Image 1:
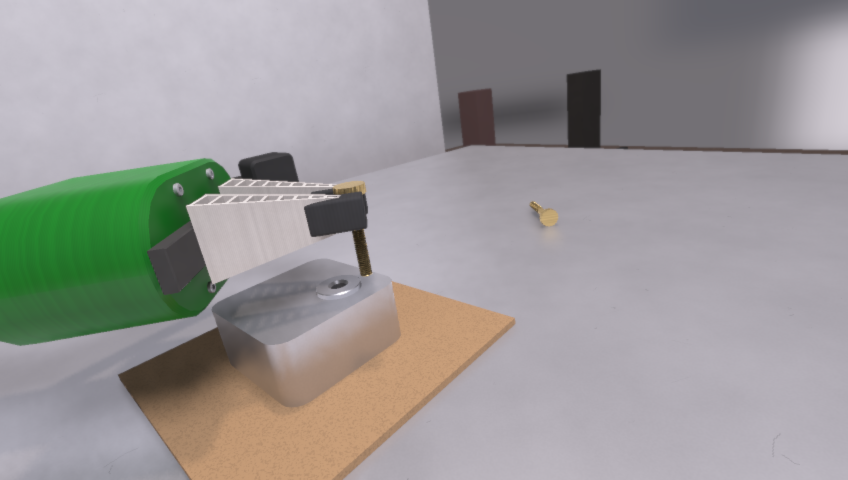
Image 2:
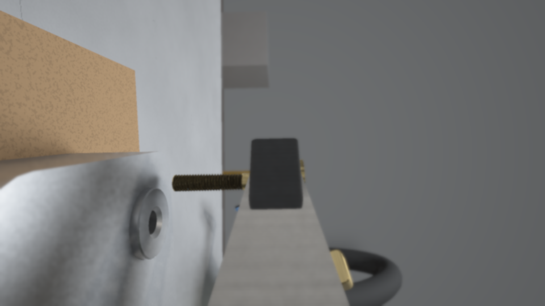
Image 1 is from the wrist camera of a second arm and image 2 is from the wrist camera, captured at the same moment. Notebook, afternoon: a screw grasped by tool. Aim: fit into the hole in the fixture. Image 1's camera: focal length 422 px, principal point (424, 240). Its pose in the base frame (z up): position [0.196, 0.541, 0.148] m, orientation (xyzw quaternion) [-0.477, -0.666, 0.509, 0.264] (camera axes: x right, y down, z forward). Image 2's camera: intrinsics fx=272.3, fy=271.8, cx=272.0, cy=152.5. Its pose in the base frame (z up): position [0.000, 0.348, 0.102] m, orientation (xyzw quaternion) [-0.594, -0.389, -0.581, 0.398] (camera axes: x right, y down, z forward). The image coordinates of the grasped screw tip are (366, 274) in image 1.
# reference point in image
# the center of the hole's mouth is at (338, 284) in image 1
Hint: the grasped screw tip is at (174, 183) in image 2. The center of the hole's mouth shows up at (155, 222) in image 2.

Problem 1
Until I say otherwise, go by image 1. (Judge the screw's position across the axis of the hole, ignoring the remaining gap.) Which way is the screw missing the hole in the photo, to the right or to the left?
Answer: It's missing it to the right.
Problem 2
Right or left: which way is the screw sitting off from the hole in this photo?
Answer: right
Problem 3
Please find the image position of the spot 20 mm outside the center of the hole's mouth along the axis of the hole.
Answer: (329, 245)
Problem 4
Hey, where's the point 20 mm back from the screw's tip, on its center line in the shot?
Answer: (358, 235)
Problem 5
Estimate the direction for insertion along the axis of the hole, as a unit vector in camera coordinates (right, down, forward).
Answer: [0.13, 0.93, 0.34]
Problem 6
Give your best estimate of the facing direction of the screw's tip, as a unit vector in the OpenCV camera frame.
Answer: [0.13, 0.93, 0.34]
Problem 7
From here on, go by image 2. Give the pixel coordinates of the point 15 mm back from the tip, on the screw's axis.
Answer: (218, 182)
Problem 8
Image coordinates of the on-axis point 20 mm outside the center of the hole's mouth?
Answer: (220, 221)
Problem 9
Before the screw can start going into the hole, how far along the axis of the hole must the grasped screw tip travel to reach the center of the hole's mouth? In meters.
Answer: 0.003 m
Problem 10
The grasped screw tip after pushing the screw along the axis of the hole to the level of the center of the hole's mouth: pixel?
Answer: (166, 183)
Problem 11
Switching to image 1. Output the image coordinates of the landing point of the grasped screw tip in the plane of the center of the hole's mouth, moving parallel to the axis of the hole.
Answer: (367, 279)
